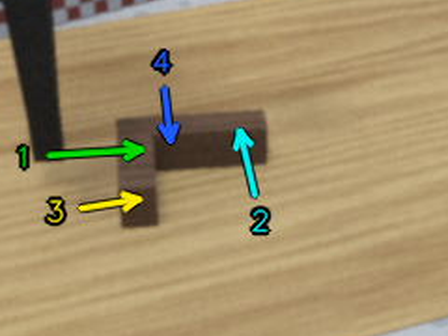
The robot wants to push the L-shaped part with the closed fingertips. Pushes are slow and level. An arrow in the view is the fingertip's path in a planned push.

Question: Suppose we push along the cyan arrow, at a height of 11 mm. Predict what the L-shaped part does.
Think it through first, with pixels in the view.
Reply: The push goes from [254, 194] to [239, 131].
In the view, it goes mostly up.
The center of mass is at [171, 155].
The push's line passes right of the center of mass.
Pushing up, right of the center of mass, turns it counterclockwise.
Answer: It slides, and turns counterclockwise by about 25° (seen from above).
